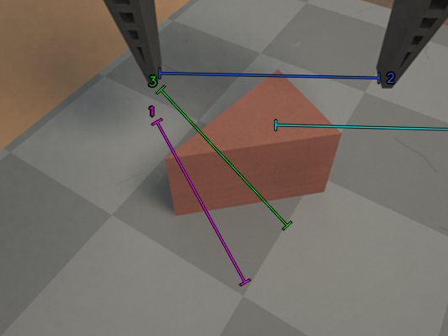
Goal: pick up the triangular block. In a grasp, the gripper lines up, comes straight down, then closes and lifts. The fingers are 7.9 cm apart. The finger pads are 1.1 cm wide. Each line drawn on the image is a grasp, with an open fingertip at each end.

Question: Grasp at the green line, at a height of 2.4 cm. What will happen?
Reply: It's held firmly, and lifts cleanly.
